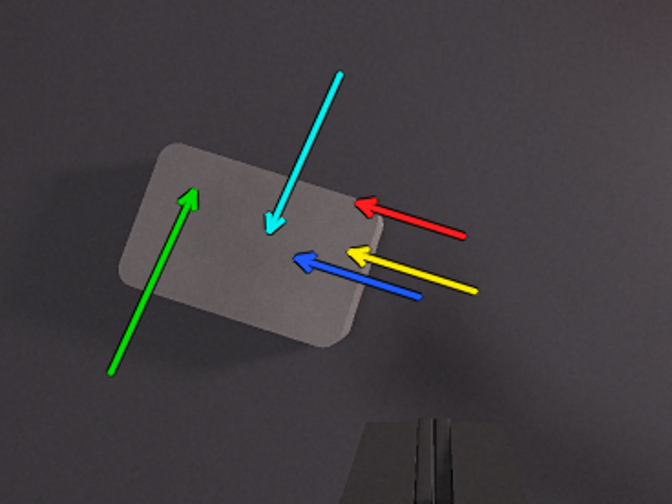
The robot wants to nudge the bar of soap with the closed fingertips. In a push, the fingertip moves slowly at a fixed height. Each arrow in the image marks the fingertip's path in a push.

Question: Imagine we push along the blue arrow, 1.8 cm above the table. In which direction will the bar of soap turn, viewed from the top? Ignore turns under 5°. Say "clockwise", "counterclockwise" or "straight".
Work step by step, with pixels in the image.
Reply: The push goes from [419, 297] to [297, 258].
In the image, it goes mostly left.
The center of mass is at [257, 245]. Projected to the push's height, it's at [253, 244].
The push's line passes through the center of mass.
Pushing left, through the center of mass, slides it with almost no turn.
Answer: straight
